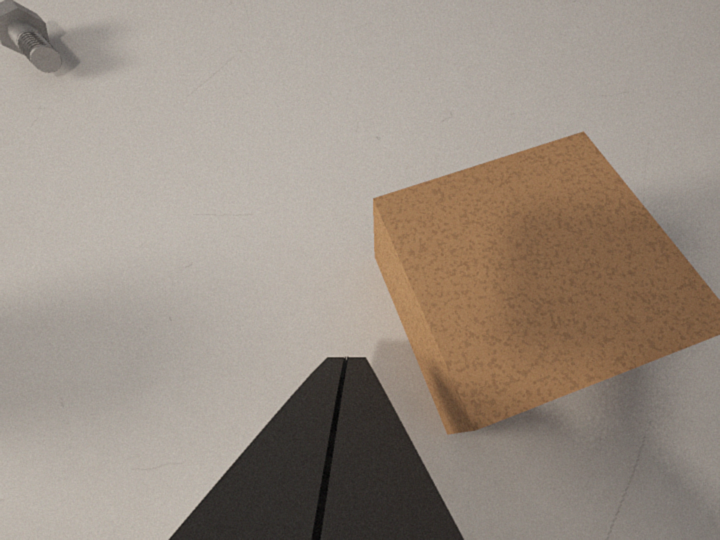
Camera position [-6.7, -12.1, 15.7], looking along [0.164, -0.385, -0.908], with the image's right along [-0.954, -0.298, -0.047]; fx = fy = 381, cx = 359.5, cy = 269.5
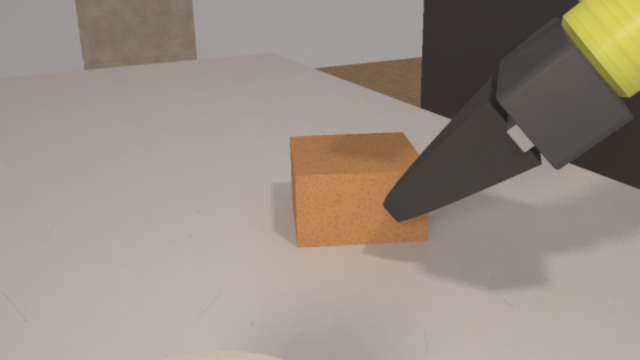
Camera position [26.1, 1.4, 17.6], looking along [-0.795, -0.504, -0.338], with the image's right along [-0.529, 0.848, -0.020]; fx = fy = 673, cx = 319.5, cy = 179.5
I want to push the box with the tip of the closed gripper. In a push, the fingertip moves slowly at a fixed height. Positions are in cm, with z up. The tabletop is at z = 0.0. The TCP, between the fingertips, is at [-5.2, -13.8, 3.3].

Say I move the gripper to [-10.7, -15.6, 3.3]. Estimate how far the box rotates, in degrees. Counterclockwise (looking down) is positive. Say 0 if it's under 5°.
28

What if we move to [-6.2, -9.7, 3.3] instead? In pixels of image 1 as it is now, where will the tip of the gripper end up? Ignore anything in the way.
[338, 528]

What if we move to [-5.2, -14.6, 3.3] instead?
[355, 348]

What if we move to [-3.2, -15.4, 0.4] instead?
[319, 332]

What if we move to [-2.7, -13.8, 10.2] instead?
[174, 256]

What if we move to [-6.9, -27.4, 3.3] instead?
[477, 88]

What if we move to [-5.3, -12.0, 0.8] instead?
[342, 433]
